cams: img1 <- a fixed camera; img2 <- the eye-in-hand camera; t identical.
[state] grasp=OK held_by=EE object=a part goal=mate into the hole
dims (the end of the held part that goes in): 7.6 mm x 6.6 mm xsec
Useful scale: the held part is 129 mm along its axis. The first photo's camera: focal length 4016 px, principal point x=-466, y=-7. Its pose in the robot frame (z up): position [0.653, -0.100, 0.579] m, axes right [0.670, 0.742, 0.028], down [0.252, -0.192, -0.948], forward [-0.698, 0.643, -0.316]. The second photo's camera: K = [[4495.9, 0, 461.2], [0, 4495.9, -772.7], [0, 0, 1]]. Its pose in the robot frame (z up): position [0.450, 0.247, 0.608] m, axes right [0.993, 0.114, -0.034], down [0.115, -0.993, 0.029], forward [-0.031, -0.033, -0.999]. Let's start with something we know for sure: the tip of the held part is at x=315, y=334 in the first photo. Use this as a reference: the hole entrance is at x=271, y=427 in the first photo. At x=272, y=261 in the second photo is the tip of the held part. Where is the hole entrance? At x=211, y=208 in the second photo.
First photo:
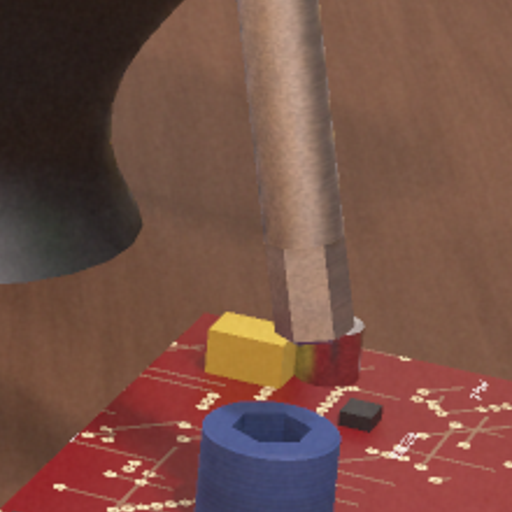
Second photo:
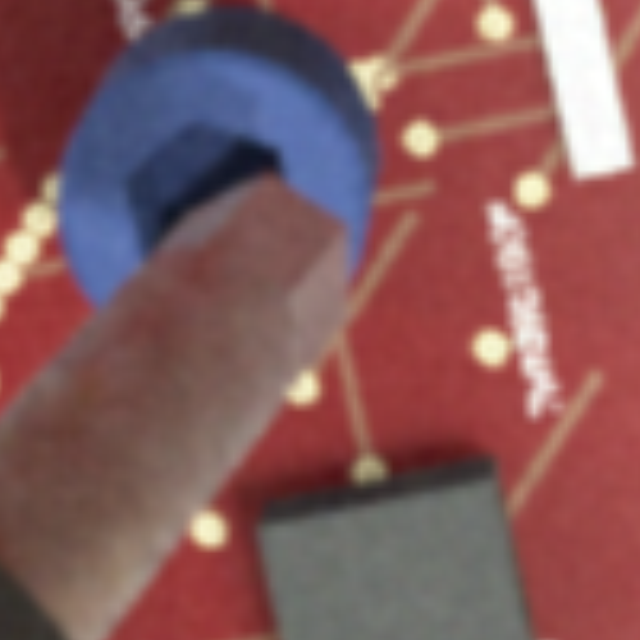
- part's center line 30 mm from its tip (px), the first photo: x=281, y=36
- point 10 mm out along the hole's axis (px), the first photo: x=280, y=333
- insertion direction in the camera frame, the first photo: [-0.03, 0.95, 0.32]
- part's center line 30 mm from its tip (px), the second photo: x=41, y=535
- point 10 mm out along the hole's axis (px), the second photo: x=189, y=269
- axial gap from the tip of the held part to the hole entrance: 11 mm
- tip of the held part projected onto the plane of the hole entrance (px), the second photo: x=291, y=196
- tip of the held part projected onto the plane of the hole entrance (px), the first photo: x=305, y=436

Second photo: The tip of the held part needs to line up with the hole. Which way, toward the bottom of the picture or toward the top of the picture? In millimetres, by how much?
down, 1 mm

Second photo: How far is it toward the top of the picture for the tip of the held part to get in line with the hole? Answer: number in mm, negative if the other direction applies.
-1

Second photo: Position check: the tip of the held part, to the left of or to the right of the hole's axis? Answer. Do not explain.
right

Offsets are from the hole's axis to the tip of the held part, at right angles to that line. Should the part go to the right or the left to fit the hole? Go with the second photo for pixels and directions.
It should go to the left.

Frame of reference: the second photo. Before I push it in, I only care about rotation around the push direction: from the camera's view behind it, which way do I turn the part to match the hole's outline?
Counterclockwise

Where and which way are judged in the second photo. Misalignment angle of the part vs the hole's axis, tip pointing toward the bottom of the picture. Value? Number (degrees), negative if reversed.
-3

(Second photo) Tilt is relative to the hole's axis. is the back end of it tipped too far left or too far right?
left

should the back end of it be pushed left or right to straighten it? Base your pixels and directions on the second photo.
right

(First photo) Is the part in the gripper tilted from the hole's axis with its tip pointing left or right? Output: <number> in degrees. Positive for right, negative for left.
11

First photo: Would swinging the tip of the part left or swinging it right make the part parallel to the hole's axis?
left

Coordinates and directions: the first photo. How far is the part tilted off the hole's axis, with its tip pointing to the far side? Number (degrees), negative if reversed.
-2

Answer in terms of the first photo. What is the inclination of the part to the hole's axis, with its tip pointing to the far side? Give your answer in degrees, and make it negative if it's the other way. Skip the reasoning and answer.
-2
